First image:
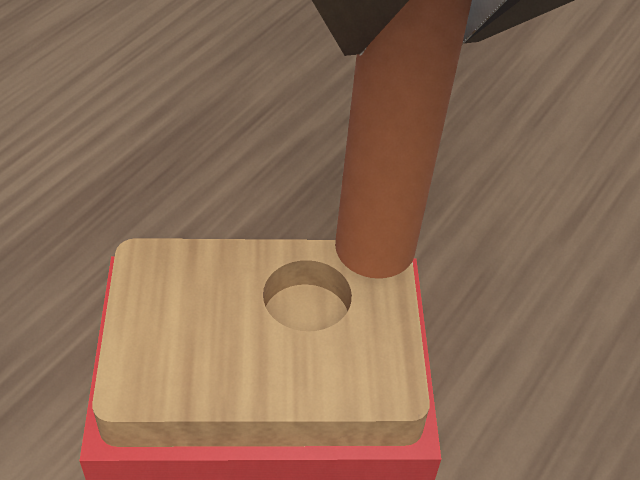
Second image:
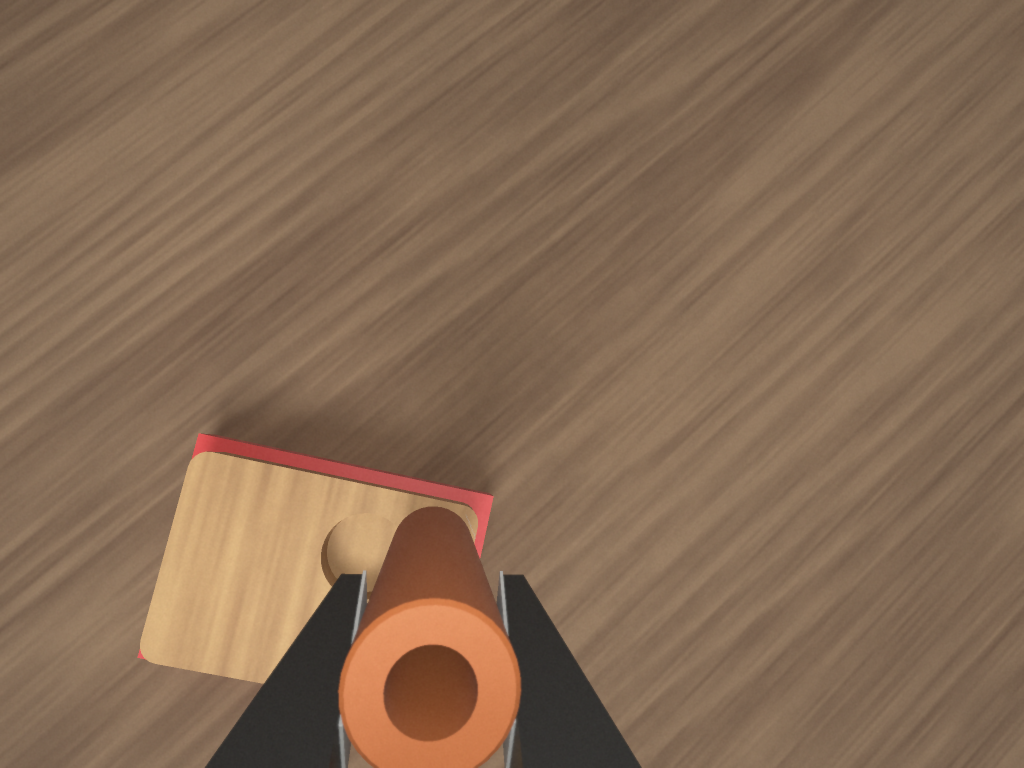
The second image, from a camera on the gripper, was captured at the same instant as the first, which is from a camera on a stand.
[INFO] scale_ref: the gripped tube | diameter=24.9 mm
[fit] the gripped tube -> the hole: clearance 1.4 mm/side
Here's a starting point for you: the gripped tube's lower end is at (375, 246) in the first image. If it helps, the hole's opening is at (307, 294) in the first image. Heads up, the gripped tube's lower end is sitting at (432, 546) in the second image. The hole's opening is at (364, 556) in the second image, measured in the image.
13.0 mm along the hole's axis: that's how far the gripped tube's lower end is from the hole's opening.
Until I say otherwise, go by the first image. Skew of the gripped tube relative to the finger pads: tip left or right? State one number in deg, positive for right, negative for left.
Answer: 0
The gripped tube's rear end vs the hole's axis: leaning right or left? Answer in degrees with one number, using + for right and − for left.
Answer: 1
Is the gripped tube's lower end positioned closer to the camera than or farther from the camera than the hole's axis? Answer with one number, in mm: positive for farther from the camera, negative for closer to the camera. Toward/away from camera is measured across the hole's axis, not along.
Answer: 11
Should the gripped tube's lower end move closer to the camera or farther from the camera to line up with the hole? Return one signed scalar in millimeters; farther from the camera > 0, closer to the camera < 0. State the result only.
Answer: -11
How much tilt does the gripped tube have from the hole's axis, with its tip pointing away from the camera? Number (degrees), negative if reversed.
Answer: 1
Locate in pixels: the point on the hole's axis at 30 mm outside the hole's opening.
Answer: (311, 231)
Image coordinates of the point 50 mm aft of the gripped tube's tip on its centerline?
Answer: (395, 128)
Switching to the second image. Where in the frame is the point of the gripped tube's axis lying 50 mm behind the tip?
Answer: (432, 581)
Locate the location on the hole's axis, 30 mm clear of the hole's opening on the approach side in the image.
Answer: (352, 572)
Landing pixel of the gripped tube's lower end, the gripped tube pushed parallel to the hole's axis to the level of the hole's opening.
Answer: (432, 541)
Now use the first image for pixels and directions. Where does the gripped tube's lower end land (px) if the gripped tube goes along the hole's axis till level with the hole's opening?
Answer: (371, 272)
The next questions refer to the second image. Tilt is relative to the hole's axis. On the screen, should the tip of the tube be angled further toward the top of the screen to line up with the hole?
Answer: No
